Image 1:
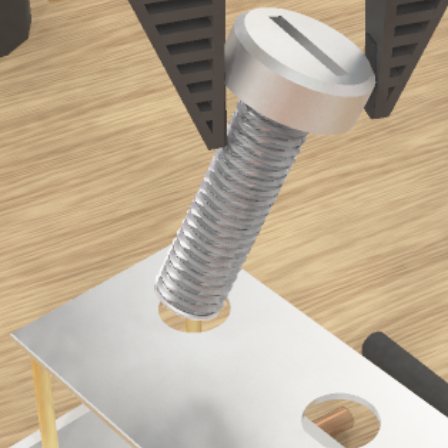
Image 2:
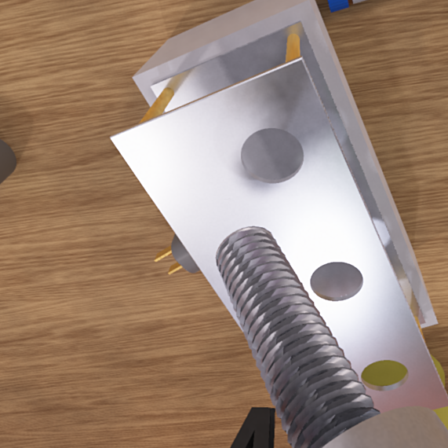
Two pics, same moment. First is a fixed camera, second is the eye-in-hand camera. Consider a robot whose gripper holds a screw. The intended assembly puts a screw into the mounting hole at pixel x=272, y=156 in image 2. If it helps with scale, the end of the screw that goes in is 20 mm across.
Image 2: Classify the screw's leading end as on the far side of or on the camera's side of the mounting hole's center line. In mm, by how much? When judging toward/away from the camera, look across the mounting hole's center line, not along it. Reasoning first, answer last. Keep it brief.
Image 2: tip at (245, 250), mounting hole at (272, 156)
Image 1: tip at (186, 298), mounting hole at (194, 308)
Let g be the gap along the axis, d the offset away from image 2's camera, and s the offset to the right in image 2
s ≈ -4.9 mm
In image 2 it looks 29.8 mm out along the axis: 0.49 g + 0.87 d + 0.03 s = 29.8
In image 1 it looks 2.7 mm out along the axis: 0.75 g - 0.66 d + 0.09 s = 2.7
Solving: g = 23.1 mm, d = 21.4 mm
Answer: far side, 21.4 mm
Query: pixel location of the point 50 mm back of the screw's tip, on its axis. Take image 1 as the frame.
(257, 150)
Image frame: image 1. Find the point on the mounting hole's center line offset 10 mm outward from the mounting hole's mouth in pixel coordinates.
(193, 282)
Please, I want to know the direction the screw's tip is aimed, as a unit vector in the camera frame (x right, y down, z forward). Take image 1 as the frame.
[-0.36, 0.78, 0.51]
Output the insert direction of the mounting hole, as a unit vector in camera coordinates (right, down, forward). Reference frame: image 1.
[0.04, 0.78, 0.62]
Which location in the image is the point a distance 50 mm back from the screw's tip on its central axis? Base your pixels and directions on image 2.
(316, 391)
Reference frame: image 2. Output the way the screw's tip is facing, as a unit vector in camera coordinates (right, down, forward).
[-0.40, -0.45, 0.80]
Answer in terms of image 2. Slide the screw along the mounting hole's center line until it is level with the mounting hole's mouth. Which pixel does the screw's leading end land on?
(251, 207)
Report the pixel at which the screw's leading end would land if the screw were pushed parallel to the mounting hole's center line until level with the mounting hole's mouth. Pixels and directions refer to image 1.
(189, 360)
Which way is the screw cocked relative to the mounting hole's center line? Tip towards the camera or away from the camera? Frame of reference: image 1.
towards
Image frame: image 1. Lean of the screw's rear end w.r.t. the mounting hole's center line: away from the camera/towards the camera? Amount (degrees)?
away, 5°
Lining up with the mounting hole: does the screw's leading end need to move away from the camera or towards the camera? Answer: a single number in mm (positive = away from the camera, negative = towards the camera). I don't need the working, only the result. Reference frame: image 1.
21.9
